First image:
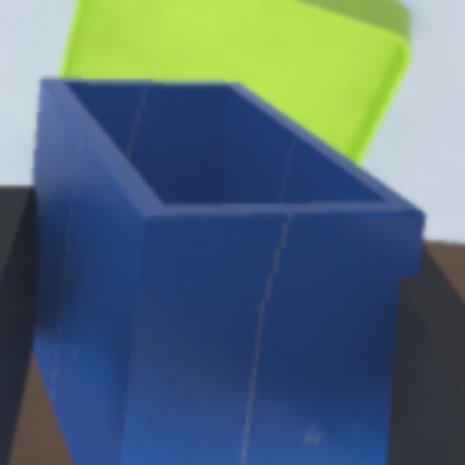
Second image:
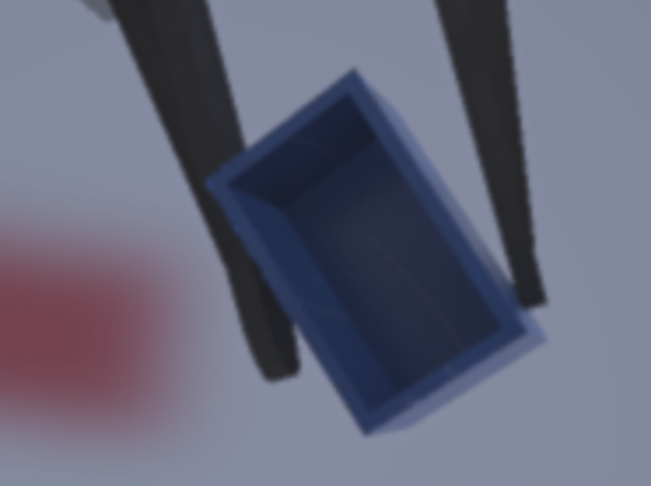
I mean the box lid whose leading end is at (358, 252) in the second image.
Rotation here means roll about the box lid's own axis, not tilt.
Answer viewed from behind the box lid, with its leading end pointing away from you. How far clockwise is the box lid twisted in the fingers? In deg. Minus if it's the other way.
17
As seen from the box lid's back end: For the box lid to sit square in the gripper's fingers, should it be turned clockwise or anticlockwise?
anticlockwise
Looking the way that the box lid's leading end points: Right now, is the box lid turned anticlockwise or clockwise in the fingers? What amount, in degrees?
clockwise, 17°
